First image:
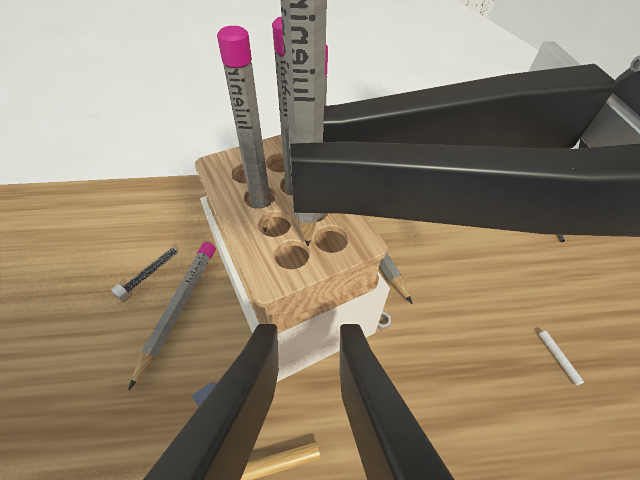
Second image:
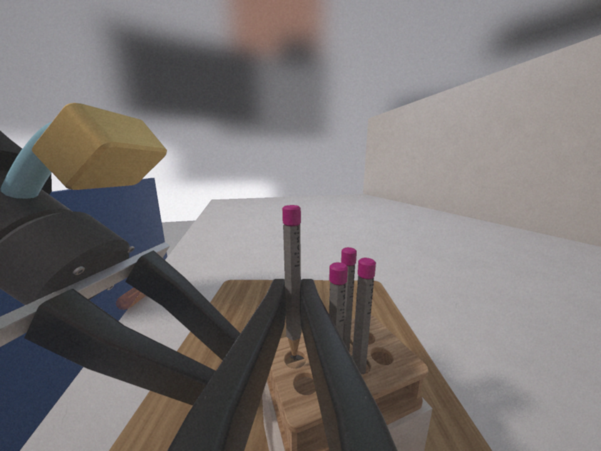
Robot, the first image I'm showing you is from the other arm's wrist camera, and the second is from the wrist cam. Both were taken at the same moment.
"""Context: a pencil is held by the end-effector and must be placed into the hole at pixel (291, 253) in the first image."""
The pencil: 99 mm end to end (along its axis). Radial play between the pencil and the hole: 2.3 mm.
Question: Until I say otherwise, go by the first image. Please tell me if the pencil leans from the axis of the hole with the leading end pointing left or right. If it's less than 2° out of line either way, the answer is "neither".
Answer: neither
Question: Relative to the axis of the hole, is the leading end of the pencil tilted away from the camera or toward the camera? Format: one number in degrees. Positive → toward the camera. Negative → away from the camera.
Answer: -1
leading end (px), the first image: (307, 245)
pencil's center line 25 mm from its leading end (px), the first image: (307, 202)
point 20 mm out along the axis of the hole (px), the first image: (289, 222)
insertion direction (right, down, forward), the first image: [-0.02, 0.62, 0.79]
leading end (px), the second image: (294, 360)
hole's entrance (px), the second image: (295, 358)
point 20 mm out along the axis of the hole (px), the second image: (295, 333)
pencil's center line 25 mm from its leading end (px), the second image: (293, 326)
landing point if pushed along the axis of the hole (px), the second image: (294, 367)
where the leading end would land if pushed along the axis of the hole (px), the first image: (307, 253)
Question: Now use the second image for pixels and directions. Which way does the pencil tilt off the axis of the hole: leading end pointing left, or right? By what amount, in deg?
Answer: 1° right
